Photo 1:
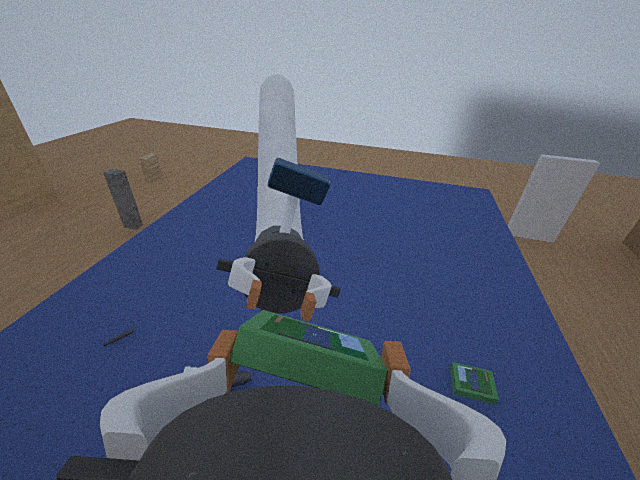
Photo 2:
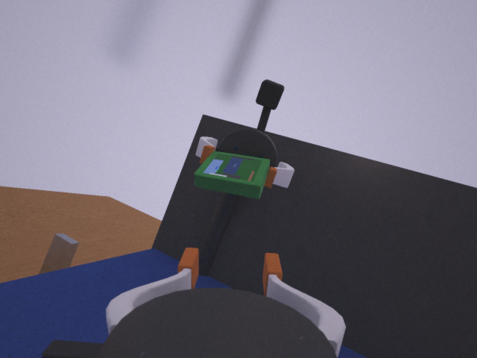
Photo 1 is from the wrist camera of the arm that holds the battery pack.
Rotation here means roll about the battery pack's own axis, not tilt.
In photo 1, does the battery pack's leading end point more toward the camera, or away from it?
away

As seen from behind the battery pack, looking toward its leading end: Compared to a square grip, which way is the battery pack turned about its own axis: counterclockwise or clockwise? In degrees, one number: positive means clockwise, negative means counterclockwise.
+12
